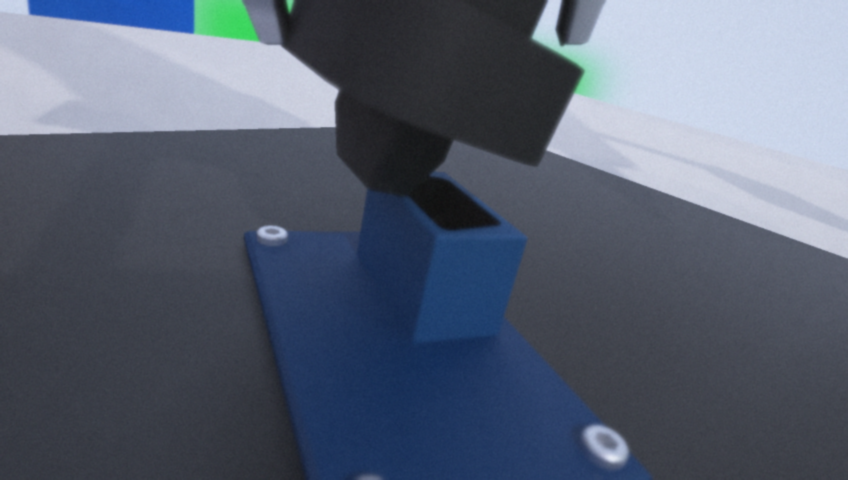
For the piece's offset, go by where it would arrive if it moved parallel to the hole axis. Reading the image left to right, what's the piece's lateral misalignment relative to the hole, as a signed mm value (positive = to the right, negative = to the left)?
-14.5 mm

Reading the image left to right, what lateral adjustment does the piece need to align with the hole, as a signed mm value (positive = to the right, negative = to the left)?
+14.5 mm

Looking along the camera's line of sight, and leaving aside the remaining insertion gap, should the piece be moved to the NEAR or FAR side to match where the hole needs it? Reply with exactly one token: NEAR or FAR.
NEAR

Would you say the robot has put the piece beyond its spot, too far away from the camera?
Yes

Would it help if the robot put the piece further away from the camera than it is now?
No

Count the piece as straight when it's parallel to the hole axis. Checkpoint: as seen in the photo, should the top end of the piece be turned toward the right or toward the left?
left

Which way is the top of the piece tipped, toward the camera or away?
away
